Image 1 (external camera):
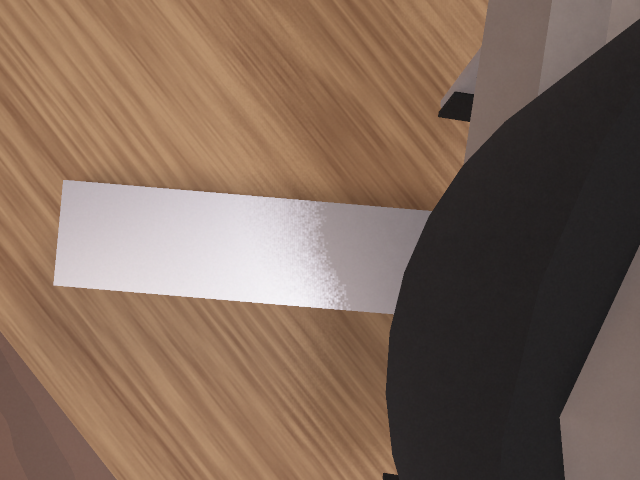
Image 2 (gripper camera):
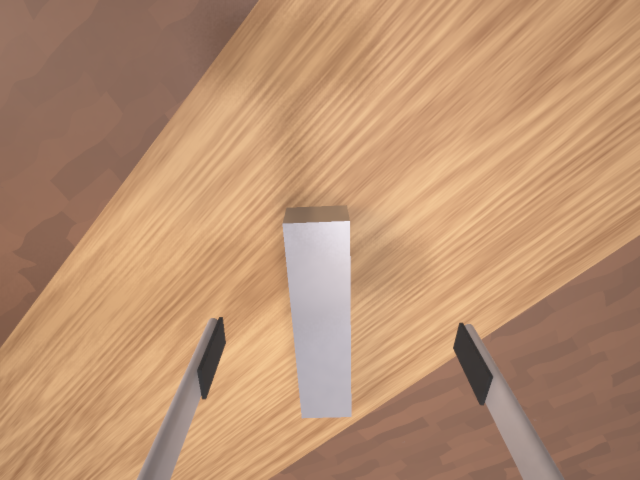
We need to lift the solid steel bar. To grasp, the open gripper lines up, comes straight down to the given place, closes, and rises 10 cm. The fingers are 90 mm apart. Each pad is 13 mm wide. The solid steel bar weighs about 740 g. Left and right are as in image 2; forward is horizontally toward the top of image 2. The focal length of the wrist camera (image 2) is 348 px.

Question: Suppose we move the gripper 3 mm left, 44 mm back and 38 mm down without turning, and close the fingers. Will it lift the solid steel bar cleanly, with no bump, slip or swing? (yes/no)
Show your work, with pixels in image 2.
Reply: Open fingertips: (246, 346) and (411, 350)
Their height above the table: 29 mm
Way in: clear.
Between the pads: nothing. They close 7 mm short of it.
Answer: no

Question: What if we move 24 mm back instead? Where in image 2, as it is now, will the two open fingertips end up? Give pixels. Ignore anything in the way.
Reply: (231, 375) and (445, 380)

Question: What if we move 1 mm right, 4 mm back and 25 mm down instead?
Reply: (242, 299) and (437, 304)

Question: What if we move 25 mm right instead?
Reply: (290, 330) and (520, 335)

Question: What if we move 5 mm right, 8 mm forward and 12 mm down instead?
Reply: (243, 294) and (461, 299)

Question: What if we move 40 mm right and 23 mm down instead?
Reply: (326, 295) and (526, 300)

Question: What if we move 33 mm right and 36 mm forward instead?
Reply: (308, 248) and (568, 254)

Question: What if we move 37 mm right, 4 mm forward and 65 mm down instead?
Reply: (320, 244) and (483, 248)
